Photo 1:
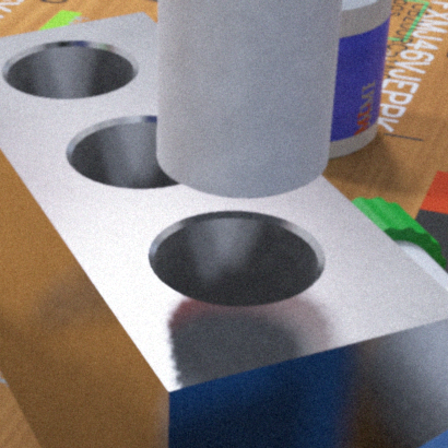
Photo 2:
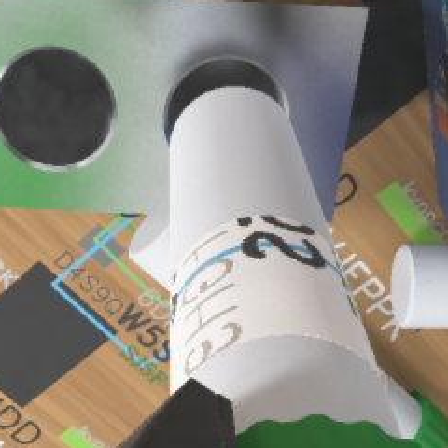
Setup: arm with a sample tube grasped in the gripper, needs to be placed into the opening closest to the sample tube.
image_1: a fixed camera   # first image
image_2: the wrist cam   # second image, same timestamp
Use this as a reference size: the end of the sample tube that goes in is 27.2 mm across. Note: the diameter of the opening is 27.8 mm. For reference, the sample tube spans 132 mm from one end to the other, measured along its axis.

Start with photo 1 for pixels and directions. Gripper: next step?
It's lined up and straight, so slide it straight in.
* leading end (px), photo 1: (241, 159)
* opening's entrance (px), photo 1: (235, 255)
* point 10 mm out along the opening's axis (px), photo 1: (238, 204)
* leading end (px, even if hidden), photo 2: (232, 147)
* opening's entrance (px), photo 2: (226, 119)
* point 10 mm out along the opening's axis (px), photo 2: (228, 134)
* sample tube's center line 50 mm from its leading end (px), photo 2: (250, 251)
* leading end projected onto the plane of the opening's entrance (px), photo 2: (227, 119)
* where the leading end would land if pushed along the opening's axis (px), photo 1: (236, 256)
